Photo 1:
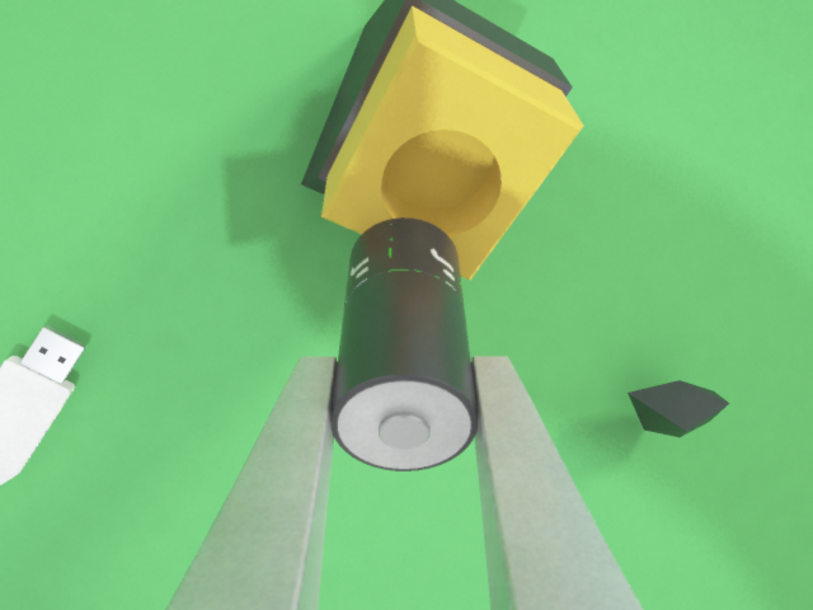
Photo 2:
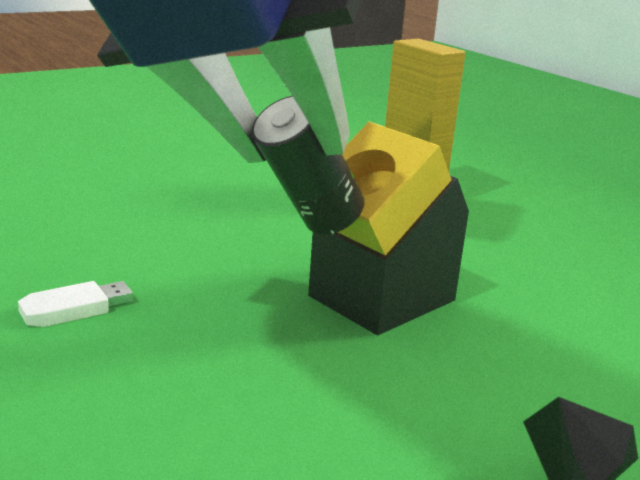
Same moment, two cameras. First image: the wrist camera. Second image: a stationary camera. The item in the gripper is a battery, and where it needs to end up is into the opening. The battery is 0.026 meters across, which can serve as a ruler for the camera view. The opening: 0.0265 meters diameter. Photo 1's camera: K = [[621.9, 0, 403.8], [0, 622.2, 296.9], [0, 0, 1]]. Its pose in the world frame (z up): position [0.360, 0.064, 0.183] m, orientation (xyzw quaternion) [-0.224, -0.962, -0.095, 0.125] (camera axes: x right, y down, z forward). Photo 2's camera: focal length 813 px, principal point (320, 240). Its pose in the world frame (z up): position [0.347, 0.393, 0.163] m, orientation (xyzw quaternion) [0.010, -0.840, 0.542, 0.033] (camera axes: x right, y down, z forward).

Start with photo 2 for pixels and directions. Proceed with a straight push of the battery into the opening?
Not yet. Shift the battery 17.6 mm to the right and 12.7 mm away from the viewer. Then push it straight in.
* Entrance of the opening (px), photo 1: (441, 186)
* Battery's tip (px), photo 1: (404, 263)
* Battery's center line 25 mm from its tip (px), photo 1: (404, 333)
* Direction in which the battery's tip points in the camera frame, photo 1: [0.00, -0.62, 0.78]
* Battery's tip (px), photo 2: (334, 210)
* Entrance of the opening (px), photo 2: (364, 172)
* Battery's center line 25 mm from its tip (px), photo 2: (310, 167)
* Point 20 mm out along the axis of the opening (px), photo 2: (348, 137)
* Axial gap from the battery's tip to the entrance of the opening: 0.5 mm
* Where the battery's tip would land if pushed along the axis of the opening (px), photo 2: (334, 210)
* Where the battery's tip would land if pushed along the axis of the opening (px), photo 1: (404, 262)
